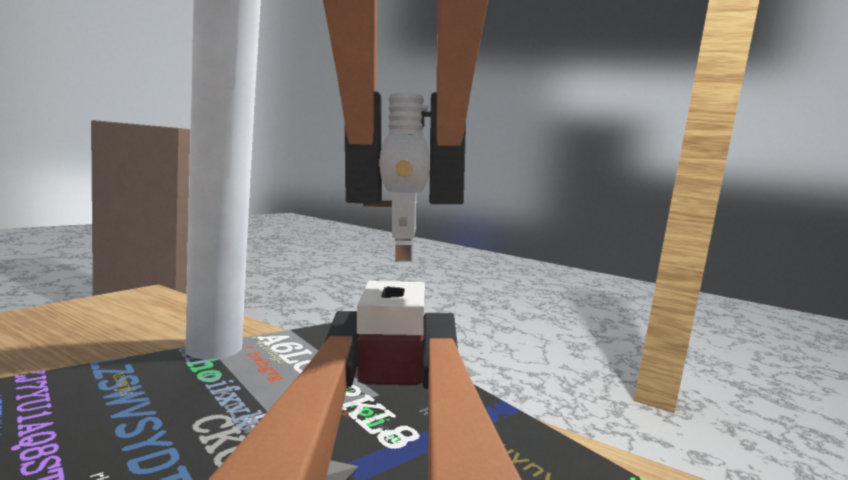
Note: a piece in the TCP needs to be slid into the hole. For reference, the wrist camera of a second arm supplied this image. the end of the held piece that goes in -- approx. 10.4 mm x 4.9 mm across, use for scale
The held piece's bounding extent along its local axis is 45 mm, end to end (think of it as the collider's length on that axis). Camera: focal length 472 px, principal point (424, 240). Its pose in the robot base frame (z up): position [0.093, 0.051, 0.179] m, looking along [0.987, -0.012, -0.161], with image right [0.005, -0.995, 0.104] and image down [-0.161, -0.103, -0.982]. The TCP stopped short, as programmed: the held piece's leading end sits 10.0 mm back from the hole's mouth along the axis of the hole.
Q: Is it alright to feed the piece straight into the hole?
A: Not yet. Shift the piece 3.0 mm left. Then guide it straight in.
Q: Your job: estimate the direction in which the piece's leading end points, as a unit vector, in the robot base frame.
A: [0.01, -0.08, -1.00]
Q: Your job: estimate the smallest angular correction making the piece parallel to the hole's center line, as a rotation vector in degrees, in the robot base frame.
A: [0, 0, 0]
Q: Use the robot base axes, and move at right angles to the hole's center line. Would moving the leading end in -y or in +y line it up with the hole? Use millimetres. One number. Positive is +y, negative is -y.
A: 3.0
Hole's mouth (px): (393, 291)
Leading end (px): (404, 258)
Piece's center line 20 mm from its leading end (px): (405, 188)
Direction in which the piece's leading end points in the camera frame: [-0.02, 0.98, 0.17]
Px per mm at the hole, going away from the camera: 1.0
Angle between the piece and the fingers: 1°
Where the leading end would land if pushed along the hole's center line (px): (403, 291)
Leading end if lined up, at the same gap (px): (393, 258)
